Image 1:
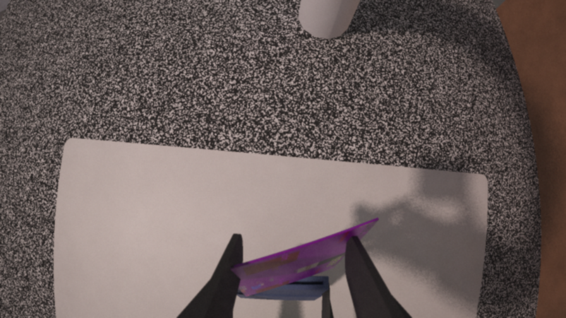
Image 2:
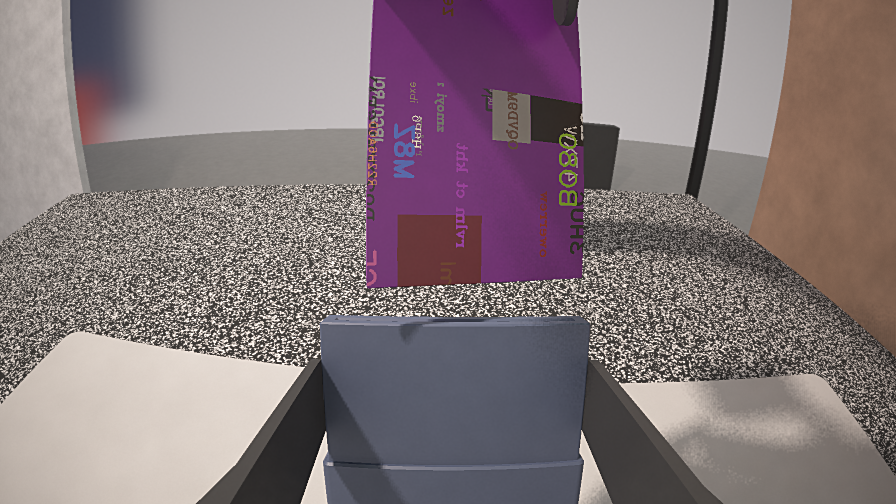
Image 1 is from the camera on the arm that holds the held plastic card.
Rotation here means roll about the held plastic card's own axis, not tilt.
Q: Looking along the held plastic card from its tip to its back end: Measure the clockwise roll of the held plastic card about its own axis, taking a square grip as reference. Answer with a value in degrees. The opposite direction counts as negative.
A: 20
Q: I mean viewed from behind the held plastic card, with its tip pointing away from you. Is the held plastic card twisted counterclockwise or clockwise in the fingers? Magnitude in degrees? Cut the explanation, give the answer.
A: counterclockwise, 20°
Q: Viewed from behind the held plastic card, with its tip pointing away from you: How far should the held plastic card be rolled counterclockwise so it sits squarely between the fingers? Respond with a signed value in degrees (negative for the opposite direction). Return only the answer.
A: -20
